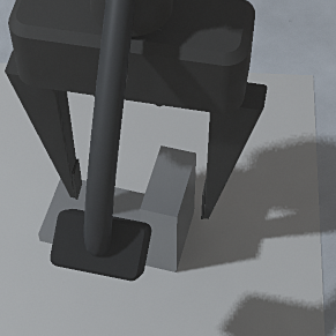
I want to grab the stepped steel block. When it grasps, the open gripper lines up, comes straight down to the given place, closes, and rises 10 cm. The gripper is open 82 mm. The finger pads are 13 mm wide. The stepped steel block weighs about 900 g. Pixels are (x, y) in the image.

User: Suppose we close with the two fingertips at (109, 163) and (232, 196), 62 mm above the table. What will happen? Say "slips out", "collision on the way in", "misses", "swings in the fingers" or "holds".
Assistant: holds
